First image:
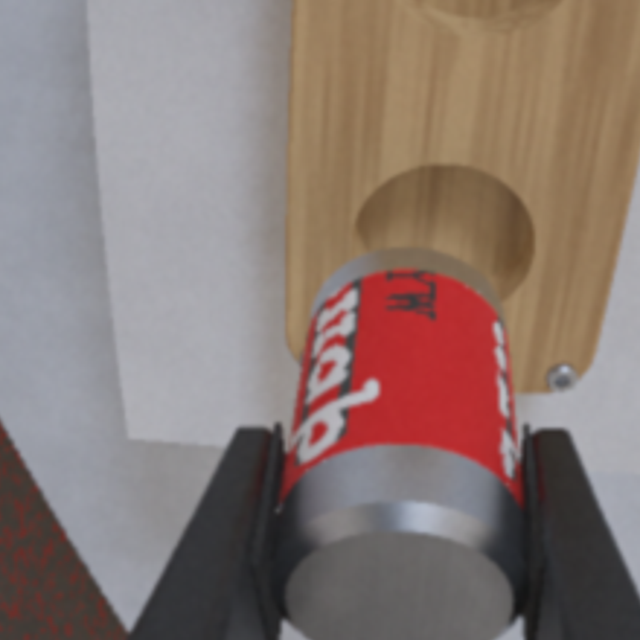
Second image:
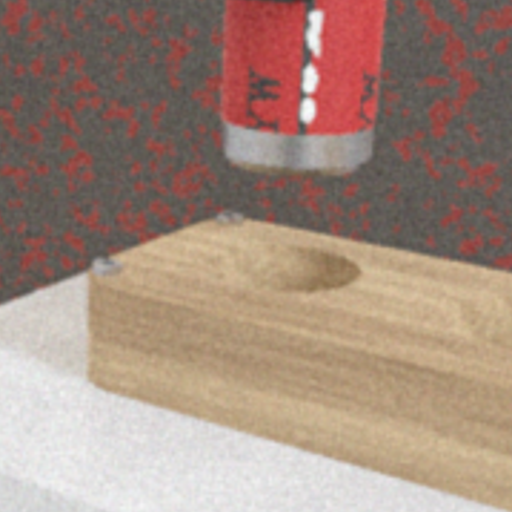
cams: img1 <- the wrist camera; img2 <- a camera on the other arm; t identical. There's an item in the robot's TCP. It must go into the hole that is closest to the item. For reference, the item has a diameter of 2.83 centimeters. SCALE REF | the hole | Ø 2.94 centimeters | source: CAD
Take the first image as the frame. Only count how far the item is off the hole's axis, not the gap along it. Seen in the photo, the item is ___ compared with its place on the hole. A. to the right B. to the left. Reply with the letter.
B
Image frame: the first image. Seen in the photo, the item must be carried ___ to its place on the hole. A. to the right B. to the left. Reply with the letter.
A
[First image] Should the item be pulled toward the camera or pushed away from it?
pulled
